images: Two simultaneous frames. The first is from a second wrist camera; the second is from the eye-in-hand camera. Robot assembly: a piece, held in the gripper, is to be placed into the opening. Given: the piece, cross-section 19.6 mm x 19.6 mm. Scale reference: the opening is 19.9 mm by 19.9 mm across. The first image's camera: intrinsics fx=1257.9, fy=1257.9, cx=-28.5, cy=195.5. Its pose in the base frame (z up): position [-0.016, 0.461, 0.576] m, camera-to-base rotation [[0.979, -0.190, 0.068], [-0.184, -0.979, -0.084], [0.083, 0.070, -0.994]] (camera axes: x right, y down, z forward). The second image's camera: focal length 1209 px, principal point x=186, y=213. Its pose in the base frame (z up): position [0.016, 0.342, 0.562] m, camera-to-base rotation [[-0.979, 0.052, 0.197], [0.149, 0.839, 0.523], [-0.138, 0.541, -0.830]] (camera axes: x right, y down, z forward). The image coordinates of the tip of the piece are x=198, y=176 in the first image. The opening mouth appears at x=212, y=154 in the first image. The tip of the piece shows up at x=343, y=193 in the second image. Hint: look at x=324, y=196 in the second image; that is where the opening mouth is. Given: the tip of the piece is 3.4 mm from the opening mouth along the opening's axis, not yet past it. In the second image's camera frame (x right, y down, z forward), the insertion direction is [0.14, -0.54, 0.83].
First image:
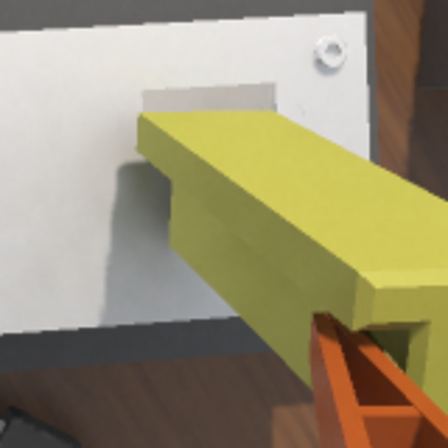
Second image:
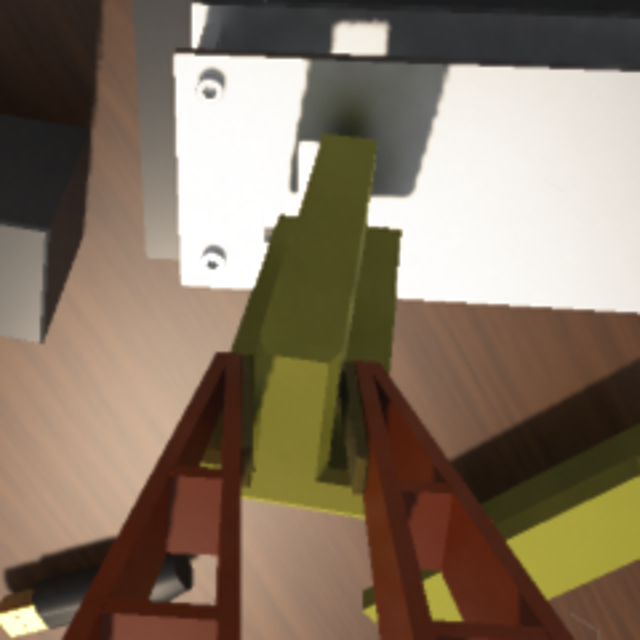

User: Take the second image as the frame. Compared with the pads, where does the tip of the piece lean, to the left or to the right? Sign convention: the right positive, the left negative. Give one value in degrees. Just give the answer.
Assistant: 9
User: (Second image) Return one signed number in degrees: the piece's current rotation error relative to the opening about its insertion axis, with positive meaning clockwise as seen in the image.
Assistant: 3
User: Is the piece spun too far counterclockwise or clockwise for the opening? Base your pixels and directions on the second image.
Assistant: Clockwise
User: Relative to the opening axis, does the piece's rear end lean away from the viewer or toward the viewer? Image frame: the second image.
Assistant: Toward
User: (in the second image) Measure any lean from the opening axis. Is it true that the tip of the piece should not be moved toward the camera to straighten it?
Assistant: No
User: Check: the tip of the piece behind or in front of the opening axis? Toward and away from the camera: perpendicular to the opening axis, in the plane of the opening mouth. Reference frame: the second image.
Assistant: In front
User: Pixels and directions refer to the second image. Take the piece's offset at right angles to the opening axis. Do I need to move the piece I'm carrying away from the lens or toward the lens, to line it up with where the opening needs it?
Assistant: I need to move it away from the lens.
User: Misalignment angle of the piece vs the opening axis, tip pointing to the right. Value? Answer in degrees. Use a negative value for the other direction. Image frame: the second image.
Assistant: 3
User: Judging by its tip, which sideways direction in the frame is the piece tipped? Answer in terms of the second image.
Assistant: Right
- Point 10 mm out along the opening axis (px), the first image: x=231, y=157
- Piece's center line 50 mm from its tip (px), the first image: x=350, y=293
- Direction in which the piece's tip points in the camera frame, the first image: [-0.15, -0.26, 0.95]
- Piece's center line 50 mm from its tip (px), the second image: x=311, y=337
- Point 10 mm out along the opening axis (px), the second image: x=321, y=230
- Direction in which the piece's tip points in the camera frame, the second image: [0.20, -0.36, 0.91]
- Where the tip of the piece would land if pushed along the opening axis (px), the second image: x=344, y=182
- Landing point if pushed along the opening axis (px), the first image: x=192, y=175
